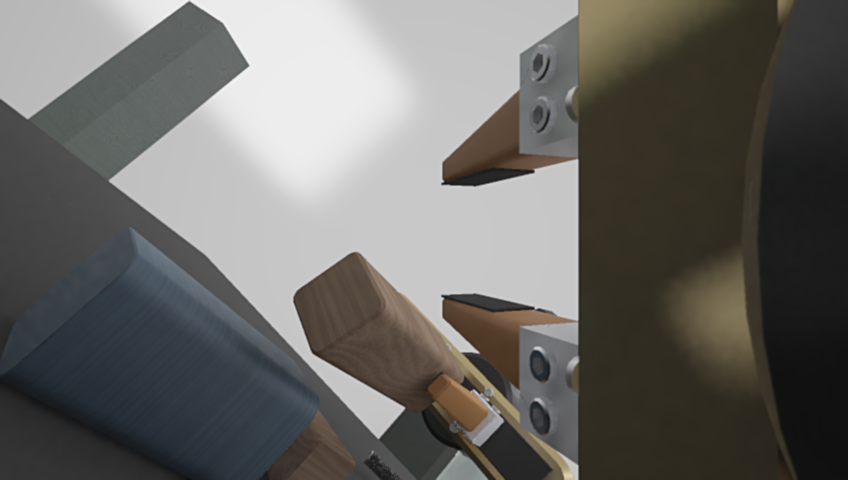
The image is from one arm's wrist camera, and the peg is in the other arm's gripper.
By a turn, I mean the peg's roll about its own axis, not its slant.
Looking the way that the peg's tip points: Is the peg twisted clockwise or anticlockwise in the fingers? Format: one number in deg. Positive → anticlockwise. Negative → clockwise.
12
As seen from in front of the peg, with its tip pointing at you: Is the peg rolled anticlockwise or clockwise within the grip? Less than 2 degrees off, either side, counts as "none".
clockwise
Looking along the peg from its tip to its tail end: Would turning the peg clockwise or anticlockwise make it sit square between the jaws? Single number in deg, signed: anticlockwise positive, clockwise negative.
12
